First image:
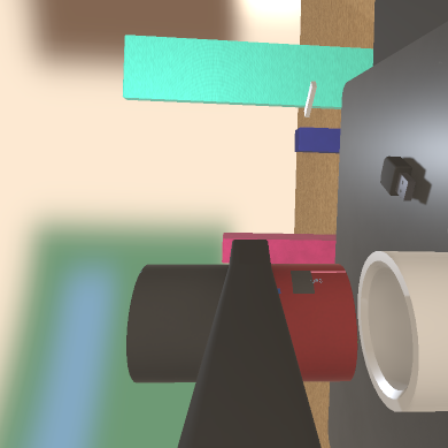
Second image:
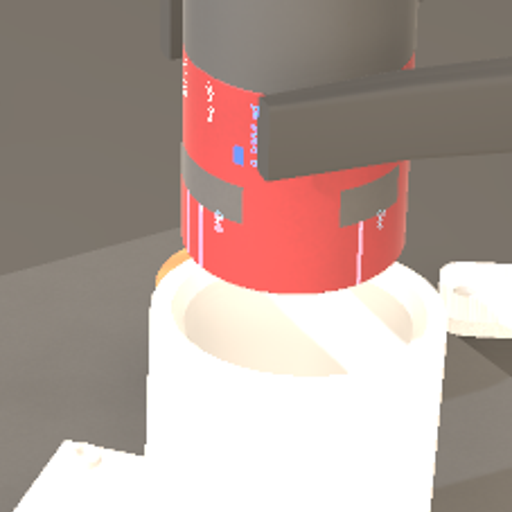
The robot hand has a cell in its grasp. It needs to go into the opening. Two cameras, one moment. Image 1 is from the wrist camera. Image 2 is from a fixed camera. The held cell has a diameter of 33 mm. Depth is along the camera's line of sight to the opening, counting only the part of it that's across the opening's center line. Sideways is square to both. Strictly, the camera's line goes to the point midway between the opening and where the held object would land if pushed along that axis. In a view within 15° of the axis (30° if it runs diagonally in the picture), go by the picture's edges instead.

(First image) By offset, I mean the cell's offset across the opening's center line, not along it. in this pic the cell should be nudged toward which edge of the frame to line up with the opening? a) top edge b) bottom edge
b

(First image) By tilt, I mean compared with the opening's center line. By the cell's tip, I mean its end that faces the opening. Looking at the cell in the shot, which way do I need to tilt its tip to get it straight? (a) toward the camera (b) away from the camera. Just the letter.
b
